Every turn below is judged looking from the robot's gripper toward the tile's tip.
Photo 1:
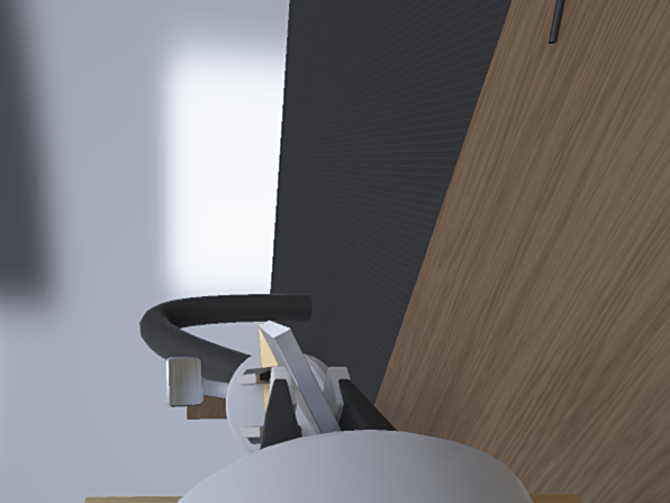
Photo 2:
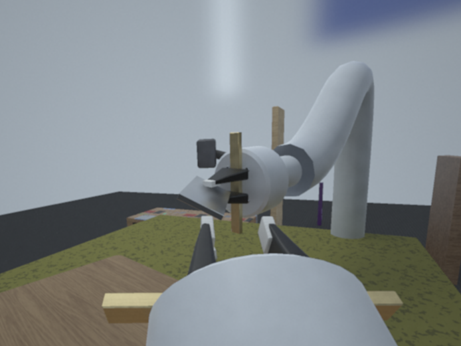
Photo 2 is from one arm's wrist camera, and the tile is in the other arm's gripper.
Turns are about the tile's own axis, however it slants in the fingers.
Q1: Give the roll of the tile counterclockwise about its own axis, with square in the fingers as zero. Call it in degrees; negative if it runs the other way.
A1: 28
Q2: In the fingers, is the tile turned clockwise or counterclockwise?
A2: counterclockwise
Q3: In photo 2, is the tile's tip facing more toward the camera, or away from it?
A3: toward
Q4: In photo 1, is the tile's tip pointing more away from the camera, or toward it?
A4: away
